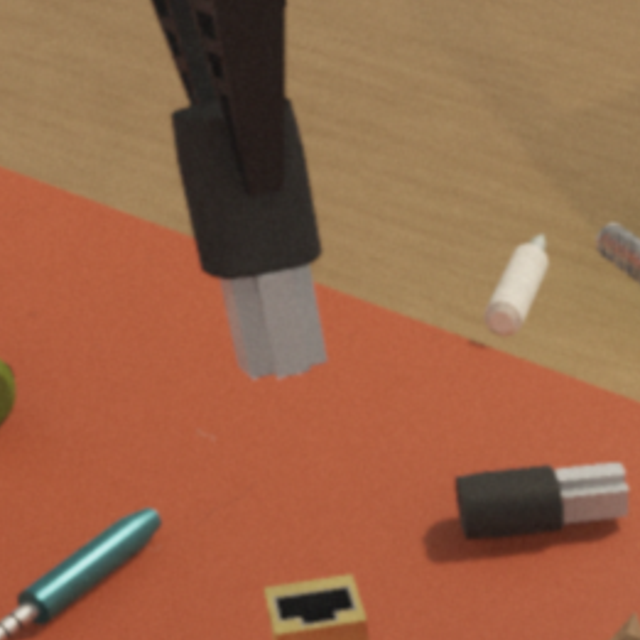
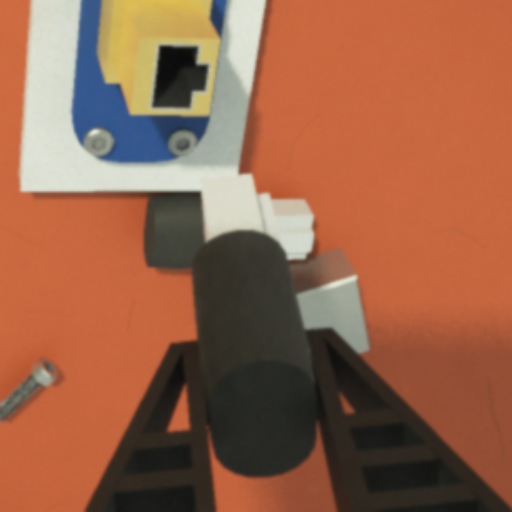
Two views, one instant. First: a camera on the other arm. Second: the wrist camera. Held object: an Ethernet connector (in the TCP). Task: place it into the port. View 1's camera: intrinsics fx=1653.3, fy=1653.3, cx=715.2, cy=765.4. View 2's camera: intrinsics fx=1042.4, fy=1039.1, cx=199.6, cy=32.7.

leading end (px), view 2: (228, 211)
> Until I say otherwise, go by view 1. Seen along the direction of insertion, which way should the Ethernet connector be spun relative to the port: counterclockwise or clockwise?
It should be spun clockwise.
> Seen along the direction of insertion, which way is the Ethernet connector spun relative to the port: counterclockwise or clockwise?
It's spun counterclockwise.
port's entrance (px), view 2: (175, 77)
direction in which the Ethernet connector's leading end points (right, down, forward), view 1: [0.05, 0.83, 0.55]
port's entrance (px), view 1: (314, 603)
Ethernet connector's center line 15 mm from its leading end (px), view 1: (262, 263)
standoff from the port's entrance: 42 mm
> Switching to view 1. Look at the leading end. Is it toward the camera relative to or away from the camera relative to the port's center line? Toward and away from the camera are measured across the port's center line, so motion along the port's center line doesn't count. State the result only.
away
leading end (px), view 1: (283, 365)
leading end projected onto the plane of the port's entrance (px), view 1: (317, 600)
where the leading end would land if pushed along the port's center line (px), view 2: (170, 74)
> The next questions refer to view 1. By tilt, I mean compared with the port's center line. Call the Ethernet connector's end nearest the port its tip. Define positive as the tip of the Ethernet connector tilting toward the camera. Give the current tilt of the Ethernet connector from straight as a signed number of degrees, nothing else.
7
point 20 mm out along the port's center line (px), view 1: (299, 496)
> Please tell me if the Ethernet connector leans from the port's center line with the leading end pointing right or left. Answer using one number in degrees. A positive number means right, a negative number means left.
3
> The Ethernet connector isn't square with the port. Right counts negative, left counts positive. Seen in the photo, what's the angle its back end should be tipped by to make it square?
-3°
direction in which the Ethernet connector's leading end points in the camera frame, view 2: [-0.08, -0.43, 0.90]
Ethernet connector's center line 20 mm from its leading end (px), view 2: (245, 313)
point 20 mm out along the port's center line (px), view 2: (199, 135)
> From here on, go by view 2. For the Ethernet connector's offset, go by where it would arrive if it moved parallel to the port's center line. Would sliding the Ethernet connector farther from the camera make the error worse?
No
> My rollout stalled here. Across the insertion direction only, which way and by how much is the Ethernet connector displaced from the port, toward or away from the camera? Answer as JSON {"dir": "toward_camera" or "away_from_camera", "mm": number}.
{"dir": "toward_camera", "mm": 1}
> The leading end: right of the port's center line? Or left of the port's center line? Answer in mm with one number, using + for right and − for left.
0
